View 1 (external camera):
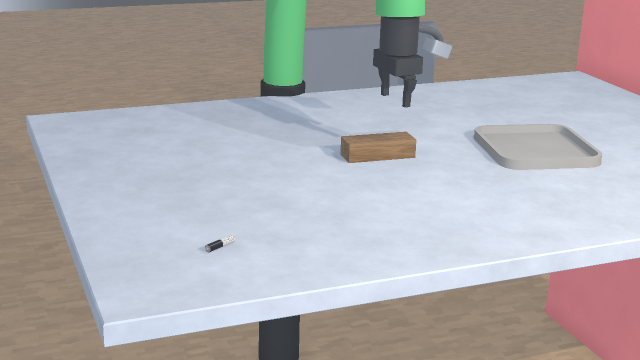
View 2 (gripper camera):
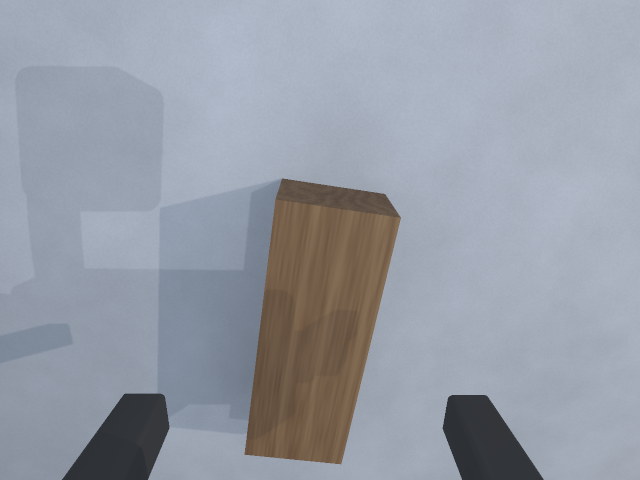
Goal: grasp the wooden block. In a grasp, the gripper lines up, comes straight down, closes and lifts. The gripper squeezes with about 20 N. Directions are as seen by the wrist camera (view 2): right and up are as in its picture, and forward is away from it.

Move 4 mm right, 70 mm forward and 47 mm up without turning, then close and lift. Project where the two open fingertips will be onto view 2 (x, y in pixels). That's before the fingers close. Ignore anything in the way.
(246, 215) and (400, 217)

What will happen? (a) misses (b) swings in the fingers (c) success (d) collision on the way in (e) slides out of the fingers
c

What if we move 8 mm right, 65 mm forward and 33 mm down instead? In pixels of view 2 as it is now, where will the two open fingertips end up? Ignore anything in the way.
(254, 425) and (413, 426)

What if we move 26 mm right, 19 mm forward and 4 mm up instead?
(292, 368) and (520, 369)

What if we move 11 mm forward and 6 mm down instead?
(184, 417) and (431, 418)

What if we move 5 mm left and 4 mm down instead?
(142, 431) and (420, 432)

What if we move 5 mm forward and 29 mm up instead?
(175, 276) and (438, 279)

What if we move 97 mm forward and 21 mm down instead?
(247, 366) and (379, 367)
